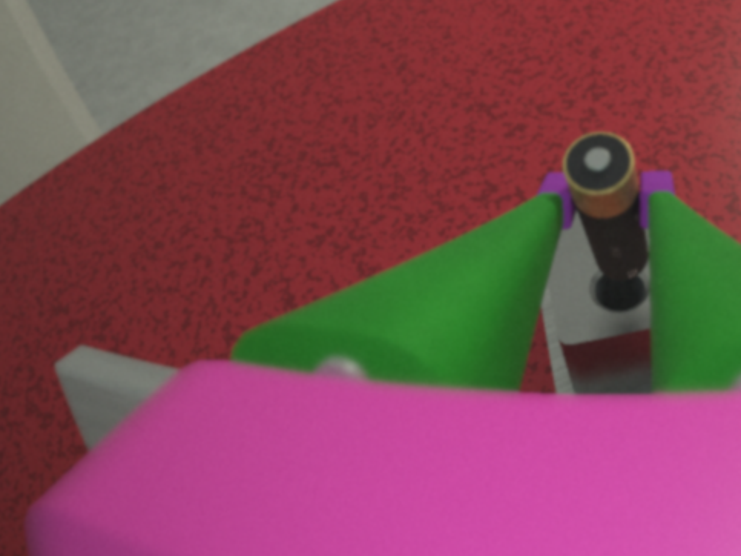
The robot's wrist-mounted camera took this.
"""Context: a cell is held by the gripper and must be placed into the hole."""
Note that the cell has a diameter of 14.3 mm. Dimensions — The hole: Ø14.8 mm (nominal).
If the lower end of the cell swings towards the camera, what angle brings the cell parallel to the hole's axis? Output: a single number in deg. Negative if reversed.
13
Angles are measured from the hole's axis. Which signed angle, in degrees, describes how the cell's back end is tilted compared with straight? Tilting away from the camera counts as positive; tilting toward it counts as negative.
-13°
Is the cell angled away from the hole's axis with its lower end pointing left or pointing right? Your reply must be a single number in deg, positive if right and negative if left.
4
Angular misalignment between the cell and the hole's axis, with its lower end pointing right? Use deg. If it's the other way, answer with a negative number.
4
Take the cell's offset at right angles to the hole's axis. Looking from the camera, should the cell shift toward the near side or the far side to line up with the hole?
Far side
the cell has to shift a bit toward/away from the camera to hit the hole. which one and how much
away, 2.9 mm
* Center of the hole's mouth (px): [619, 286]
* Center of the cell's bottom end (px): [622, 255]
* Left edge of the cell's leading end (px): [595, 258]
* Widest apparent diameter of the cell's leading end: 54 px
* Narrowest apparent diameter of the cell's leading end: 49 px
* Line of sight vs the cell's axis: 22°
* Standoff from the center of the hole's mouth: 19.8 mm
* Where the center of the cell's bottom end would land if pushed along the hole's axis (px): [625, 294]
